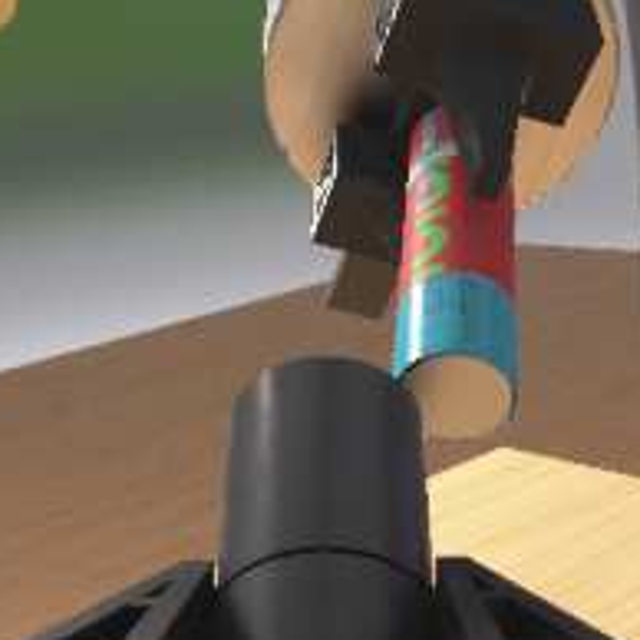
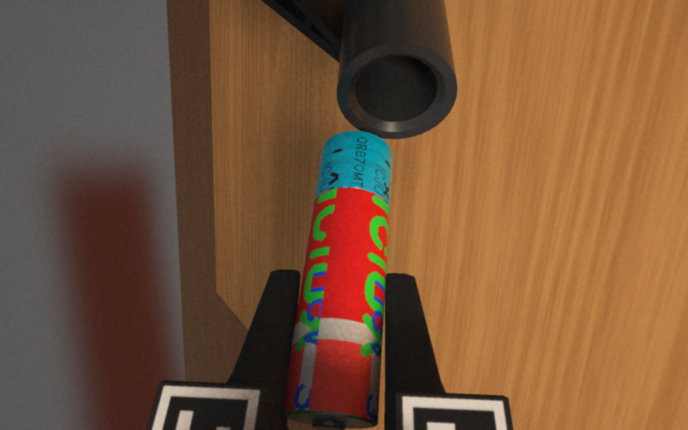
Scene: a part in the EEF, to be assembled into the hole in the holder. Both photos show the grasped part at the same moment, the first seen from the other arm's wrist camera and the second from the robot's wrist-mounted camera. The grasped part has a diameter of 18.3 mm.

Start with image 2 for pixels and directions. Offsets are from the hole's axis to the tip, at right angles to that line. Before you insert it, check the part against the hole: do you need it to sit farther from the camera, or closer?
Closer

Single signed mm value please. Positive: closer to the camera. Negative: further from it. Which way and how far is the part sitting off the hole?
-16.4

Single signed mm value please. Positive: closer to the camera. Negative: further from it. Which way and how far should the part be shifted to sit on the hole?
16.4

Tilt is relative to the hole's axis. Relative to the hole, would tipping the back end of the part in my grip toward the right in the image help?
Yes

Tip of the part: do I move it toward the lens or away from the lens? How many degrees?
Away from the lens, 4°

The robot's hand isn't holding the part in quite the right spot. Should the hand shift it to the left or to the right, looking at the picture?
It should shift it to the right.

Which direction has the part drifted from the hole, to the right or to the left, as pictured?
It has drifted to the left.

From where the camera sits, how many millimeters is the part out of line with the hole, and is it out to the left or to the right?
9.5 mm, to the left
